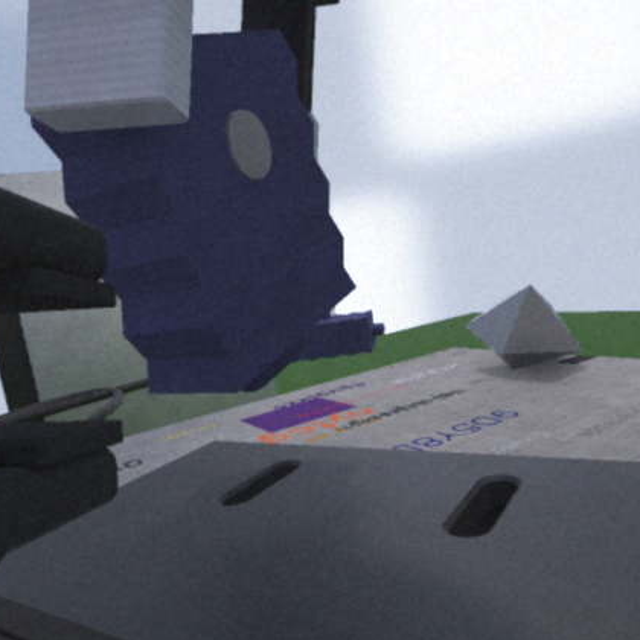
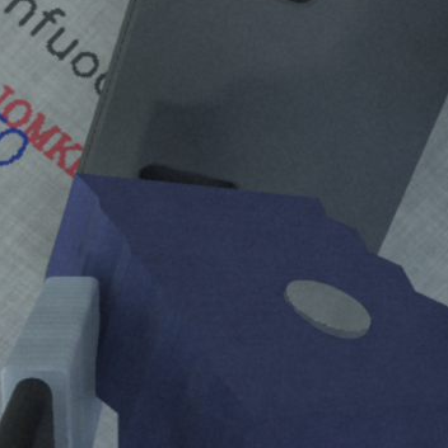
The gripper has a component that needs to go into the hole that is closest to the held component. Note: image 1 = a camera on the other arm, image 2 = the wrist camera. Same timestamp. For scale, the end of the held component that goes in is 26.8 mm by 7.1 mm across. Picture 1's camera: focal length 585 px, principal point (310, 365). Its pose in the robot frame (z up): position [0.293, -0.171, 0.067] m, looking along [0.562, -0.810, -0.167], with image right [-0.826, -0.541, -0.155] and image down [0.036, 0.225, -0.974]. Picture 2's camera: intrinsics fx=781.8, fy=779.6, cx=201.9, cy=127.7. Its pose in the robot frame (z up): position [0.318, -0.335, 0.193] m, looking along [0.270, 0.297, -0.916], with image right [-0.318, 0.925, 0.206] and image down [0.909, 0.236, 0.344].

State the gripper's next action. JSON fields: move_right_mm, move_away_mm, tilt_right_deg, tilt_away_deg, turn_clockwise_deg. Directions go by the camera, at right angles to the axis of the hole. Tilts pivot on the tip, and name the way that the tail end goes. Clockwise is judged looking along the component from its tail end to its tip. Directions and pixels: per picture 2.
{"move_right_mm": 7.0, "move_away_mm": 8.0, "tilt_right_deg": -12, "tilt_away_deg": -9, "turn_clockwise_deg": 1}
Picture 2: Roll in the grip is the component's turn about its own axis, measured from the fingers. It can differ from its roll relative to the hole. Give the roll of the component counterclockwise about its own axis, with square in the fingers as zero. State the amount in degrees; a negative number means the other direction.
-19.4
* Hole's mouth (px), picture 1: (261, 481)
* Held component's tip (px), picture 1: (275, 367)
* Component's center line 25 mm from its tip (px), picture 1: (243, 274)
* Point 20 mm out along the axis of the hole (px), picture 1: (247, 403)
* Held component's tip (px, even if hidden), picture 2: (172, 220)
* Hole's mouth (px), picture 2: (190, 188)
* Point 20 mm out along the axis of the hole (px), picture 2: (207, 224)
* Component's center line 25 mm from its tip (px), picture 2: (224, 283)
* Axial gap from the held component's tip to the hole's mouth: 26.4 mm
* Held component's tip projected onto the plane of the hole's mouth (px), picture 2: (153, 172)
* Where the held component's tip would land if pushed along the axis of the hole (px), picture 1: (291, 466)
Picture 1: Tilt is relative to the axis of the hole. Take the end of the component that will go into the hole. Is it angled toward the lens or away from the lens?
Away from the lens
